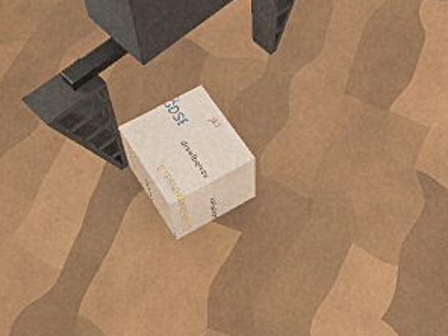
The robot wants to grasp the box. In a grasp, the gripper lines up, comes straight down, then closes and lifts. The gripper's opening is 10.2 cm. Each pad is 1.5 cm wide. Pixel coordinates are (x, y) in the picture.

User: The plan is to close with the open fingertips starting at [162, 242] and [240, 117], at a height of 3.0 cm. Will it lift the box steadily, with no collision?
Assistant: Yes
